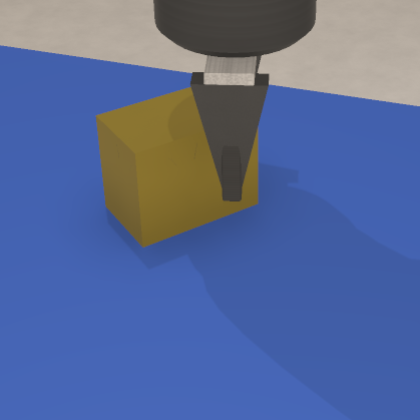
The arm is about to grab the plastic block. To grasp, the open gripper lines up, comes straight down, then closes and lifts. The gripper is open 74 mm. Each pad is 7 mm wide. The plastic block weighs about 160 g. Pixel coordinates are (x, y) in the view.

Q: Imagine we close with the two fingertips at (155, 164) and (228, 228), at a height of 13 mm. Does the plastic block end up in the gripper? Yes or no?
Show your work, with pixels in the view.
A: Way in: clear.
The fingers overlap it by 45 mm from their tips.
Width at the pads: 43 mm
Once gripped, the pads press on it head-on.
Weight: about 160 g
Center of mass: (179, 161), 1 mm horizontally from the middle of where it's gripped
The pads can hold that.
Answer: Yes
